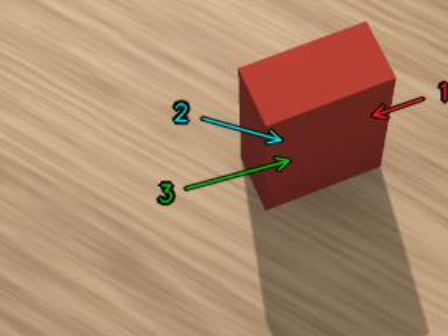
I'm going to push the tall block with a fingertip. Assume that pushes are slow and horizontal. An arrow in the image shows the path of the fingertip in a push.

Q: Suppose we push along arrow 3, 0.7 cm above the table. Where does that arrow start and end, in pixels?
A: From (185, 188) to (288, 160)

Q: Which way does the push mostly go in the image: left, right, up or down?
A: right

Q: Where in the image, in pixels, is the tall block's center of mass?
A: (313, 120)

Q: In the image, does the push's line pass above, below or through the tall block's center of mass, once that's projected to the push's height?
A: Through it

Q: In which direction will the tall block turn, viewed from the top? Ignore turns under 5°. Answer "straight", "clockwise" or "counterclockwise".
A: straight
